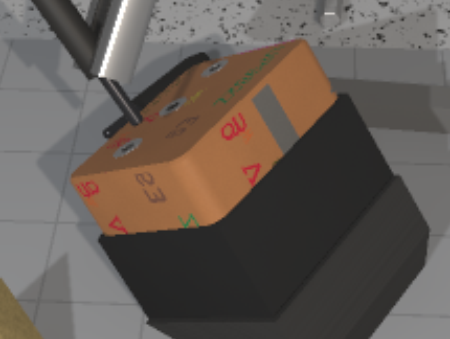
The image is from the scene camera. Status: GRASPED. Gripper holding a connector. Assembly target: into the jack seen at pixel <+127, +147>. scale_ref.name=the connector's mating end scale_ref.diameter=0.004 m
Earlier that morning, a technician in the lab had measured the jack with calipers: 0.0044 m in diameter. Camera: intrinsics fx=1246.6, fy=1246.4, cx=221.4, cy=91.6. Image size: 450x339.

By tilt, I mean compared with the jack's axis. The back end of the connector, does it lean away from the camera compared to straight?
Yes

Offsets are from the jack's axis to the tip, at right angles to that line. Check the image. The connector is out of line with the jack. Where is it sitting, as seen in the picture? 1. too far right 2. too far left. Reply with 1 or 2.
1

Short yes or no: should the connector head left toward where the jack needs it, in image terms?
Yes

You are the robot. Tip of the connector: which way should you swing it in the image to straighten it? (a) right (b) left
b

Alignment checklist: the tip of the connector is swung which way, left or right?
right

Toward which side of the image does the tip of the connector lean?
Right

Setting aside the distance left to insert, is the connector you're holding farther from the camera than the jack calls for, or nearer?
Nearer

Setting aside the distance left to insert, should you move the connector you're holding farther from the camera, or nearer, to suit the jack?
Farther
